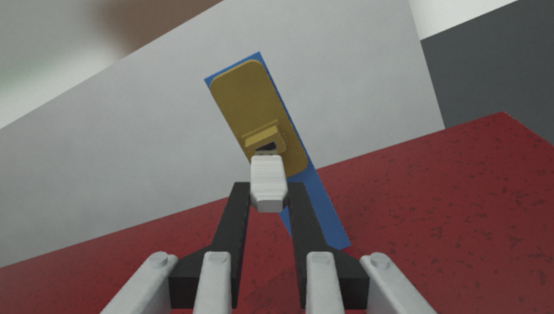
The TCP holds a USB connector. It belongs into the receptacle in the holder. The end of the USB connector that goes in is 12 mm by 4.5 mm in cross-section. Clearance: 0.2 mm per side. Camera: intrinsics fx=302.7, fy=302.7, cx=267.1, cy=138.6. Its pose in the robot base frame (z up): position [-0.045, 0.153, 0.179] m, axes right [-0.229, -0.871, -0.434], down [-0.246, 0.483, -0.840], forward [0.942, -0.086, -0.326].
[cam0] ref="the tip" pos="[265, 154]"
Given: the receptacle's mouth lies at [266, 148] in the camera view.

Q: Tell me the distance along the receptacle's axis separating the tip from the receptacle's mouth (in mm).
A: 11.5
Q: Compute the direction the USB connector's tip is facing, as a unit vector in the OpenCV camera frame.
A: [-0.04, -0.34, 0.94]
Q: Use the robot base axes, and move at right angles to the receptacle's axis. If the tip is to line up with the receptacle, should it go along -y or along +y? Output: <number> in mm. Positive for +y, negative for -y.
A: 0.1
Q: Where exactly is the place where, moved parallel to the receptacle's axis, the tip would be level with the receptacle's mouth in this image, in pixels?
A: [265, 146]
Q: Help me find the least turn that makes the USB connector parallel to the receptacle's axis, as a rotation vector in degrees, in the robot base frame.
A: [0, 0, 0]
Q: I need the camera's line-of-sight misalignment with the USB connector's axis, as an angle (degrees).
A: 23.1
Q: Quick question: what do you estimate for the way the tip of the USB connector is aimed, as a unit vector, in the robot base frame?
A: [0.98, -0.21, 0.00]
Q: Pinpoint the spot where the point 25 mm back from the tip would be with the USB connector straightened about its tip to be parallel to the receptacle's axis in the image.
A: [267, 174]
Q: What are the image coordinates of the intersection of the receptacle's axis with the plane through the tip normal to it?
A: [266, 156]
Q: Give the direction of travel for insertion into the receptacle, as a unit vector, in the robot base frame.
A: [0.98, -0.21, 0.00]
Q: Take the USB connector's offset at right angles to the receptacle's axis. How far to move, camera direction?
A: 1.3 mm away from the camera.
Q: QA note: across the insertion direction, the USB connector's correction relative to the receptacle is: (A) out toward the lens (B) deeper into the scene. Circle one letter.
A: B
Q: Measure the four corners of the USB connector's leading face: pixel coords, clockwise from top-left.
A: [255, 150], [276, 150], [276, 157], [255, 158]
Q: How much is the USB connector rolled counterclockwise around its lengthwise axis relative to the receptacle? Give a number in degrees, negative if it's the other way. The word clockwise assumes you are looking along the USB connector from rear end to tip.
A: -25.8
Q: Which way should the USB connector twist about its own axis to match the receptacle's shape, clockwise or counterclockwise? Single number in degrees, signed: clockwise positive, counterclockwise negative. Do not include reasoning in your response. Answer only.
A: -25.8
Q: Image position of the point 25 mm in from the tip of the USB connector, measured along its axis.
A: [267, 174]
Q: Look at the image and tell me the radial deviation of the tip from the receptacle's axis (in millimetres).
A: 1.4
